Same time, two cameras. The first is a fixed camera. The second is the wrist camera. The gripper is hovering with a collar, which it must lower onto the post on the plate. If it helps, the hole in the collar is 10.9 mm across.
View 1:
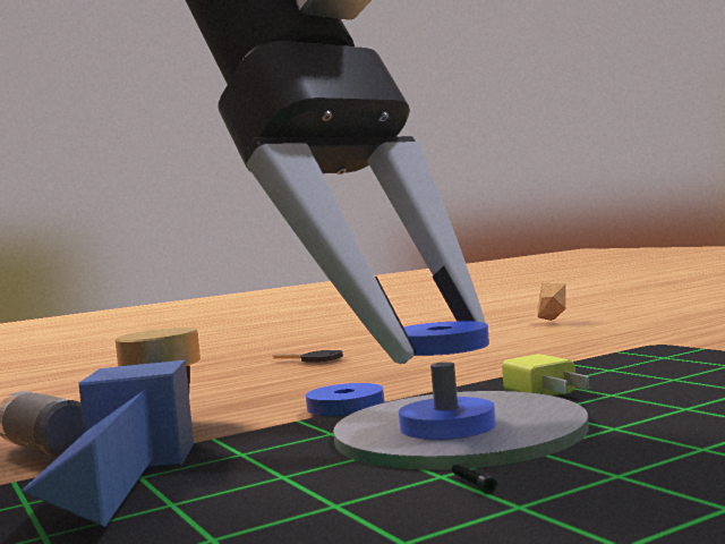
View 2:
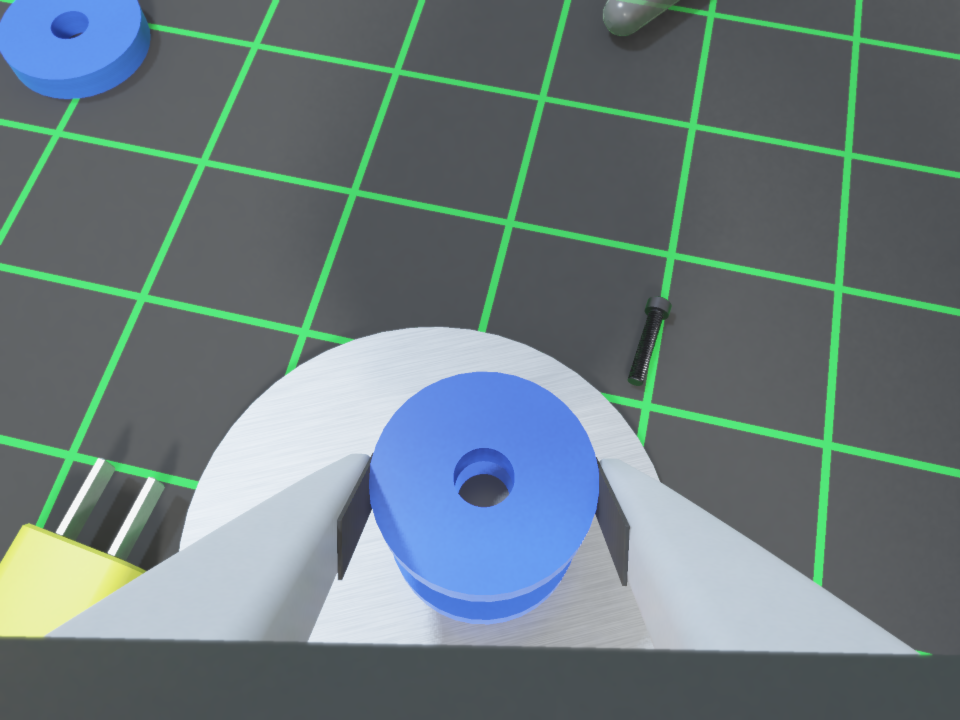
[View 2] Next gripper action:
It's lined up and straight, so guide it straight on.
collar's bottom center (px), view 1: [440, 347]
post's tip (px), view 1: [442, 364]
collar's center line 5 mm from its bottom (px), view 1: [439, 335]
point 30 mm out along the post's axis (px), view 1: [436, 293]
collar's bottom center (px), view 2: [484, 489]
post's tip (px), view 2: [483, 499]
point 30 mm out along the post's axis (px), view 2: [484, 452]
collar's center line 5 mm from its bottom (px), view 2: [484, 481]
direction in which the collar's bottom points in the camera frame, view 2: [0.00, 0.40, 0.91]
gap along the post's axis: 7 mm
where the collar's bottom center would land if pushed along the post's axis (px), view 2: [484, 499]
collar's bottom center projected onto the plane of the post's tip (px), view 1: [442, 364]
